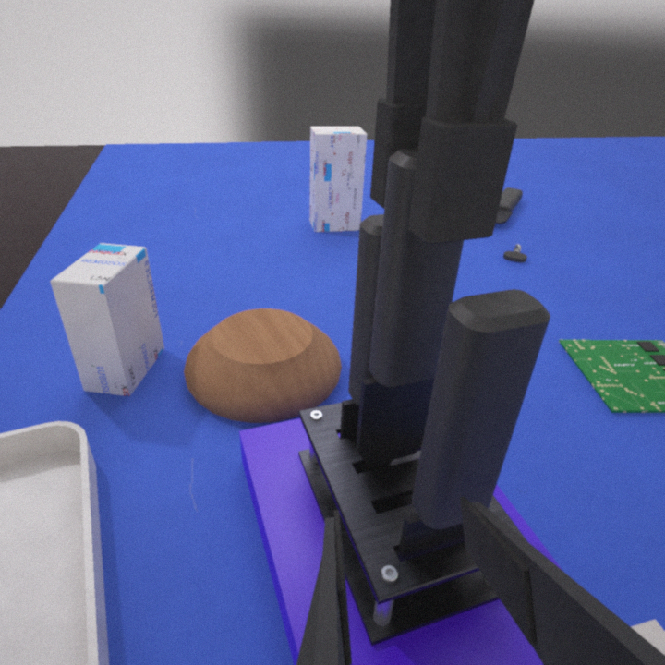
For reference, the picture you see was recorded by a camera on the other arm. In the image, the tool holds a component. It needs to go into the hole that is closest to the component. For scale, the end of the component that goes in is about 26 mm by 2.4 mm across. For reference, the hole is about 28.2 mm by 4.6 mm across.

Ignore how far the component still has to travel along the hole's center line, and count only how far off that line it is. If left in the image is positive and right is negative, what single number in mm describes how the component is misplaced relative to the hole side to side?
+0.7 mm
